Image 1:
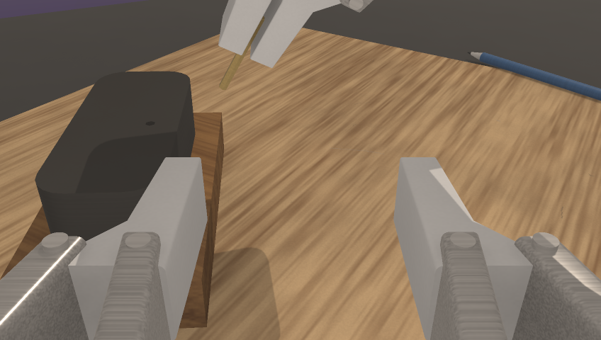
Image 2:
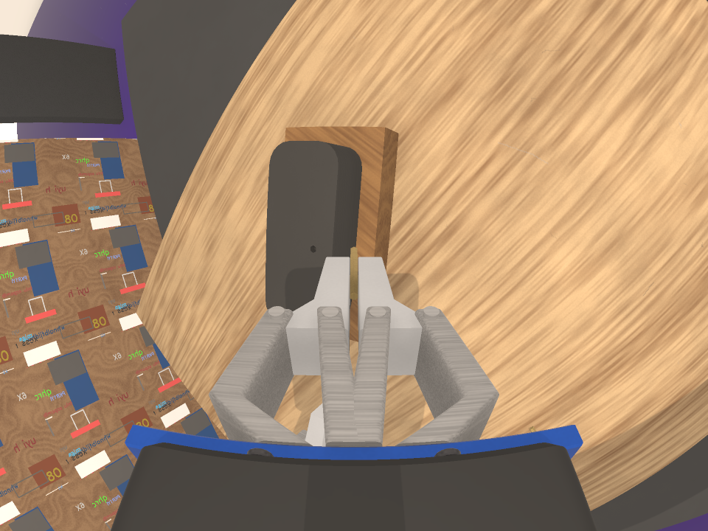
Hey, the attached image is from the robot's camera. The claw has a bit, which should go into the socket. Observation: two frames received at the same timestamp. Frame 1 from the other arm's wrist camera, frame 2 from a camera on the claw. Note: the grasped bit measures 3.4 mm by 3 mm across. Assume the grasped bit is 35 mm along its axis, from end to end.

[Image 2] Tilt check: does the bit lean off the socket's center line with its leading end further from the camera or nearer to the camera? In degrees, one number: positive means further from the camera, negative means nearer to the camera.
18
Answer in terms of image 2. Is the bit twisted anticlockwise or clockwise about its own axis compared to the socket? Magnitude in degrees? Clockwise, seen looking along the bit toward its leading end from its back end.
Can't tell exactly from this view: somewhere between 11° clockwise and 24° anticlockwise. A closer look or another angle would help.
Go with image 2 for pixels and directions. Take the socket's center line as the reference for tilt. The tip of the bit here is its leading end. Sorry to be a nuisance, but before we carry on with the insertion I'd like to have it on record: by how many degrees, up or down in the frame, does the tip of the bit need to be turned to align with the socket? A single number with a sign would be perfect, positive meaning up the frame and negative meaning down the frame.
-25°
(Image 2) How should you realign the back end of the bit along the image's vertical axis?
Tilt it up
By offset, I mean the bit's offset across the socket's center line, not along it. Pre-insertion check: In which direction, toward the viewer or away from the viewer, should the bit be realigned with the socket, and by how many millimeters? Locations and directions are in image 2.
Away from the viewer, 28.3 mm
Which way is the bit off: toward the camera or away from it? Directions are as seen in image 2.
Toward the camera, 28.3 mm.
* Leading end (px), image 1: [222, 87]
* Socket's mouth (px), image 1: [150, 123]
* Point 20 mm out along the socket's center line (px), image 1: [143, 75]
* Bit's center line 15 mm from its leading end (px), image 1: [237, 59]
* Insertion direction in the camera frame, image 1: [-0.02, 0.85, 0.53]
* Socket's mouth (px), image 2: [313, 249]
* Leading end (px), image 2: [353, 249]
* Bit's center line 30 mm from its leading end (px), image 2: [353, 288]
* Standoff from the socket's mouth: 12.1 mm
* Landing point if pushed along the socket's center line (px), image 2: [365, 245]
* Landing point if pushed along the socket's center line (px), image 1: [224, 115]
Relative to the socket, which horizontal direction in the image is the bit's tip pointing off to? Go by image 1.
Left
